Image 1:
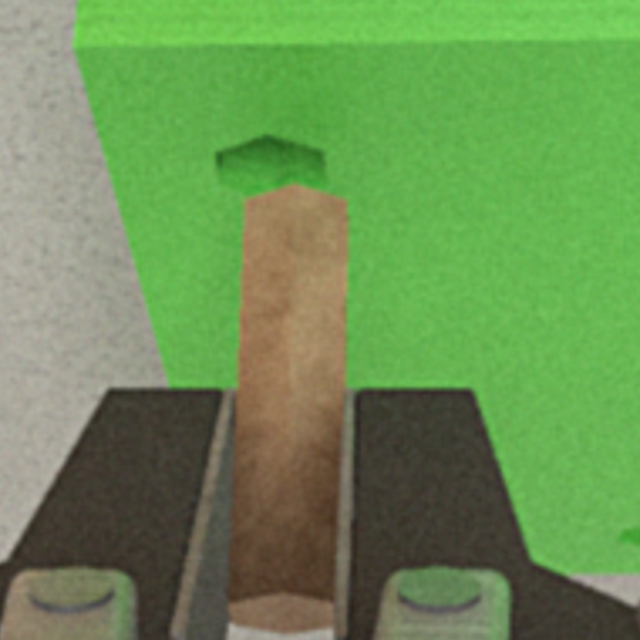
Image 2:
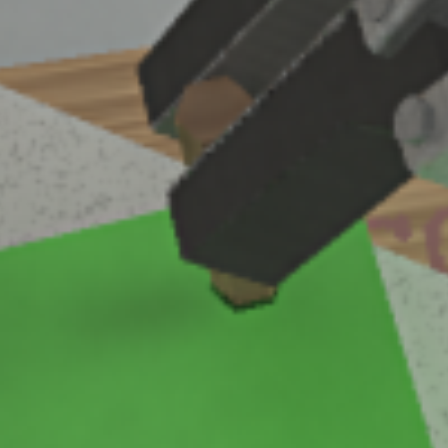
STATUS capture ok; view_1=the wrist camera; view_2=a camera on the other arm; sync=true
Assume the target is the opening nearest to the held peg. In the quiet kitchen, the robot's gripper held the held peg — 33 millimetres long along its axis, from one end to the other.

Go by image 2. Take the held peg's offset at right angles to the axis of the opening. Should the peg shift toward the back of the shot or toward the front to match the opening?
Toward the back
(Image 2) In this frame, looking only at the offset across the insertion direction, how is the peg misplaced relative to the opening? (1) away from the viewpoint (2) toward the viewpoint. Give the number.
2
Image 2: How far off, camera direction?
2 mm too close to the camera.
